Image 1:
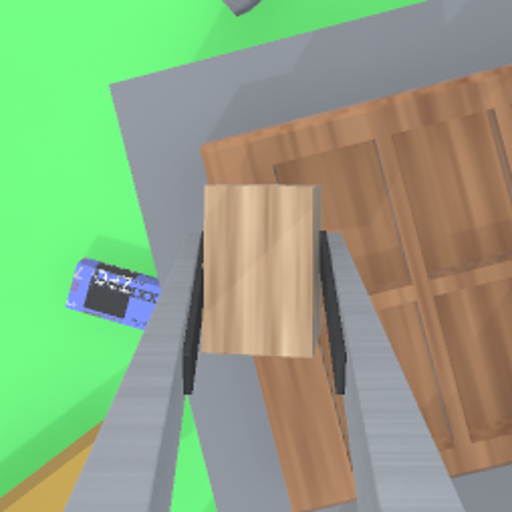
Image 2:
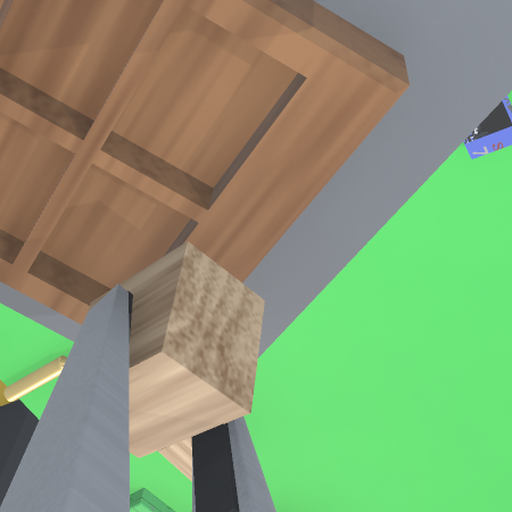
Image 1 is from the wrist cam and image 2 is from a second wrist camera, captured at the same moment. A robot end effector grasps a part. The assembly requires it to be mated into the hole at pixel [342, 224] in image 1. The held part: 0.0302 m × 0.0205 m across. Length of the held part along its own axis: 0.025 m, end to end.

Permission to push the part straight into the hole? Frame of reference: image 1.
Not yet. Swing the part's back end 6° to the right and 7° toward the bottom of the picture, pivoting on its leading end. Twist it 15° anticlockwise, as seen from its back end. Move the part 15.2 mm to the right and 5.5 mm toward the top of the picture. Then push it straight in.
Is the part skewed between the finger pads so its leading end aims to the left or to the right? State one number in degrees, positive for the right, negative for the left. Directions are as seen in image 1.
8
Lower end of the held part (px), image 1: [274, 254]
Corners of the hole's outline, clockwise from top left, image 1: [272, 165], [375, 138], [413, 284], [309, 310]
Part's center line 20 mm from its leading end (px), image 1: [260, 266]
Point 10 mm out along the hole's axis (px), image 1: [345, 233]
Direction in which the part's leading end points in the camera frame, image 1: [0.14, 0.13, 0.98]
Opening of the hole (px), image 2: [108, 248]
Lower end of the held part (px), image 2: [174, 301]
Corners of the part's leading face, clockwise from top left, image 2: [90, 302], [187, 240], [265, 300], [163, 352]
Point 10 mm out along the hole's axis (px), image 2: [96, 280]
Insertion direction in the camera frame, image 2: [0.19, -0.52, 0.84]
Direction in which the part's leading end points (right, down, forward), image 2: [0.20, -0.65, 0.74]
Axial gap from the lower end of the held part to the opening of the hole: 6.1 mm
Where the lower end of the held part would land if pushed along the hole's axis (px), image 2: [179, 281]
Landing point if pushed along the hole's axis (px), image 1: [274, 248]
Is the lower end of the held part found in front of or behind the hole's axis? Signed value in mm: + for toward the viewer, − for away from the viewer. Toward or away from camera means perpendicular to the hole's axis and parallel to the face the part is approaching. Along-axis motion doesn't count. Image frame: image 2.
-2.4
